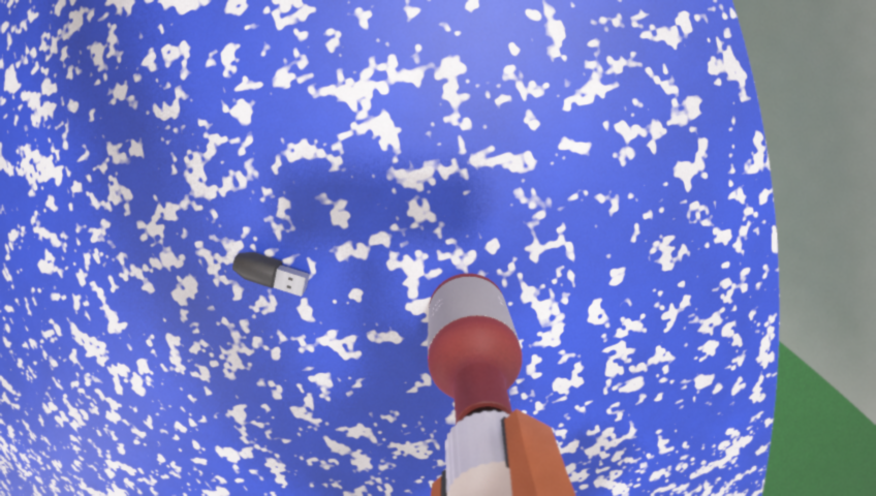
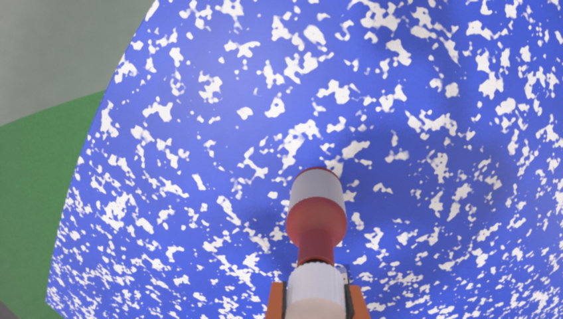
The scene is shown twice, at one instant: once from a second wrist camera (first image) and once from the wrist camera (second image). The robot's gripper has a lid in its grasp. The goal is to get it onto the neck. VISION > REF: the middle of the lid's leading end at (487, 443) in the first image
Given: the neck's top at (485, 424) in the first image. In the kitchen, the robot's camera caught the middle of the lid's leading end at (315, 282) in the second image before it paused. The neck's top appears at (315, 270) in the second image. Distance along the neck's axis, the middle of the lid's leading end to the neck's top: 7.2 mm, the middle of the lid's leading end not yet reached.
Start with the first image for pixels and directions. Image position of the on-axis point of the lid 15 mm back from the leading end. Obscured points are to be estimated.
(494, 485)

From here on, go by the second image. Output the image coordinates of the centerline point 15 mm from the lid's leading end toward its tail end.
(314, 311)

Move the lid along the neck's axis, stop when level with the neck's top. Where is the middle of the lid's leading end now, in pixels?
(316, 270)

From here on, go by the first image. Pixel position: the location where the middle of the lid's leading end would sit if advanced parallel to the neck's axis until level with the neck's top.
(485, 425)
